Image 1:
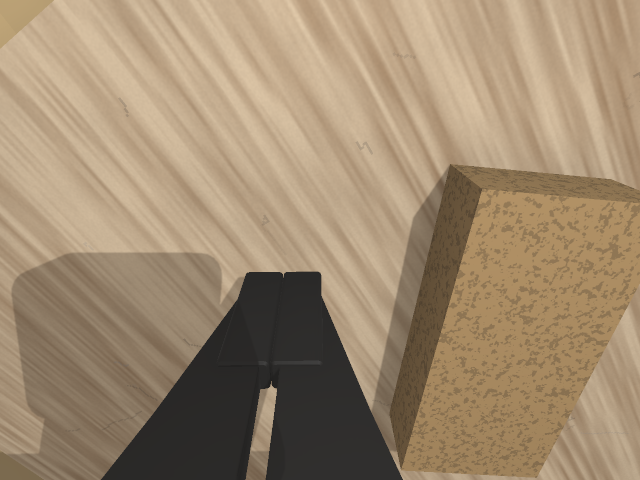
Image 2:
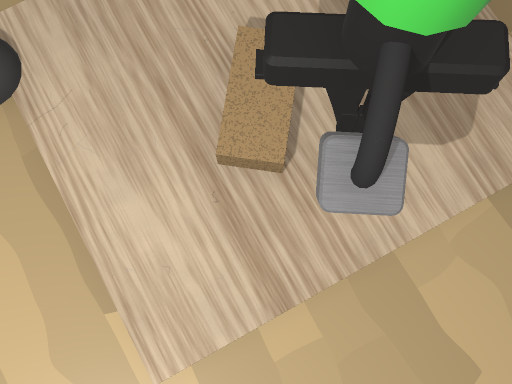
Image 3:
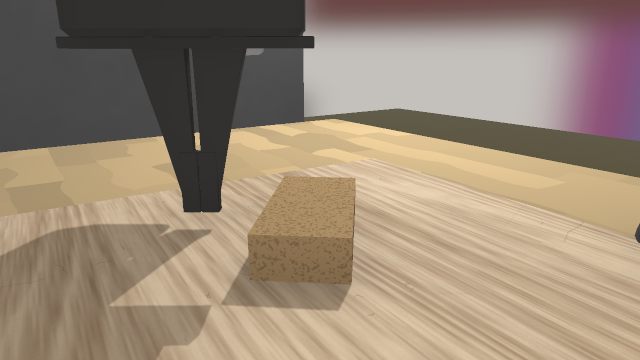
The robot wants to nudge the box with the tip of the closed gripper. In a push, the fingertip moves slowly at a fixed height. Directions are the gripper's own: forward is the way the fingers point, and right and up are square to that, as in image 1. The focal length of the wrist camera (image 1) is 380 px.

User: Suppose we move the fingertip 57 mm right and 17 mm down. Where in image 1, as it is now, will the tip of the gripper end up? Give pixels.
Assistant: (471, 328)

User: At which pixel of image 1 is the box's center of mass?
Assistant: (497, 336)

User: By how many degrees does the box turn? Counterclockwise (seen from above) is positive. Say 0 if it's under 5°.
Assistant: 0
